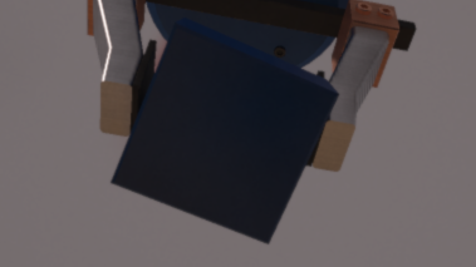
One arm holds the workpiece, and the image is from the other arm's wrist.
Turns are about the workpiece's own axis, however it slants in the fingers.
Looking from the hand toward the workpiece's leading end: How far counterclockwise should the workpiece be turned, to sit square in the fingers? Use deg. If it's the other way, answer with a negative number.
-13

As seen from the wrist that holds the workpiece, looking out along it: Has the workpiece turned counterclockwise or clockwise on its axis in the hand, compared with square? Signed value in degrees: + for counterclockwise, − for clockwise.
13

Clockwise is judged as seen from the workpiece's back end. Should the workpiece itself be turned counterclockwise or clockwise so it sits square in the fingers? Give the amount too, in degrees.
13 degrees clockwise

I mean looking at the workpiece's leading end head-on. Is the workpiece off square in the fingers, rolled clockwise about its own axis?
Yes
